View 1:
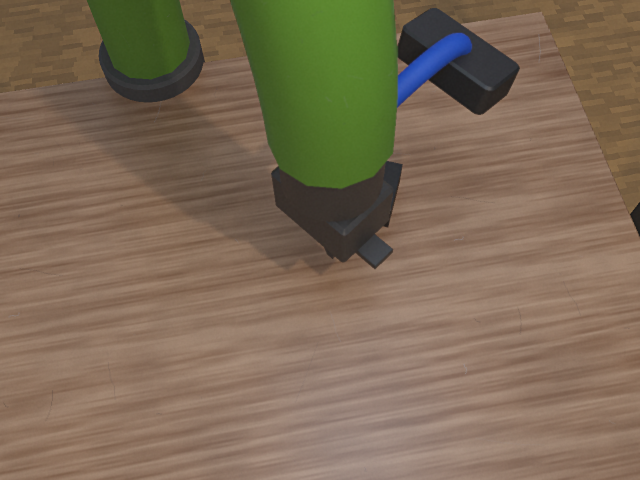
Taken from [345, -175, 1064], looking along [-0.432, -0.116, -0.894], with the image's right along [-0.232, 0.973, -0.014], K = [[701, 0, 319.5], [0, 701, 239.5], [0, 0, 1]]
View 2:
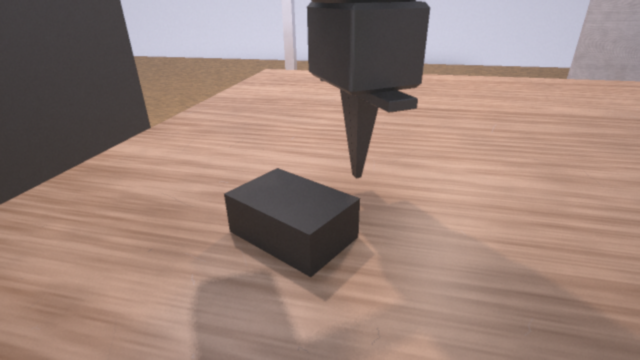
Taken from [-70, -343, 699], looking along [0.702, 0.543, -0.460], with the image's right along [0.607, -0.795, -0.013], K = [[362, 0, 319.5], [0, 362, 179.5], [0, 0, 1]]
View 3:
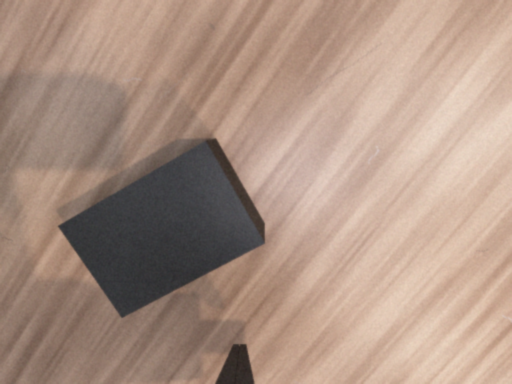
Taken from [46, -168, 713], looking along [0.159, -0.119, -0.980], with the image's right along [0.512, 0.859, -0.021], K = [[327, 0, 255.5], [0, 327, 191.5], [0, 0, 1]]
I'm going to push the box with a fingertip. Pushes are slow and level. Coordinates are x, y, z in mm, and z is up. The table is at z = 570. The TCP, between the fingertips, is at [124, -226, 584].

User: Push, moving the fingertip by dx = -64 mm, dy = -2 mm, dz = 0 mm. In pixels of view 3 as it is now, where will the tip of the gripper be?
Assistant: [155, 231]

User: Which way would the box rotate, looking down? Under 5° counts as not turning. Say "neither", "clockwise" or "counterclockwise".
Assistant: clockwise

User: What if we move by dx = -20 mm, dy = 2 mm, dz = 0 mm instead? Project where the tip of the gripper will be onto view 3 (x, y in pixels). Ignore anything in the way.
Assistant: [219, 310]
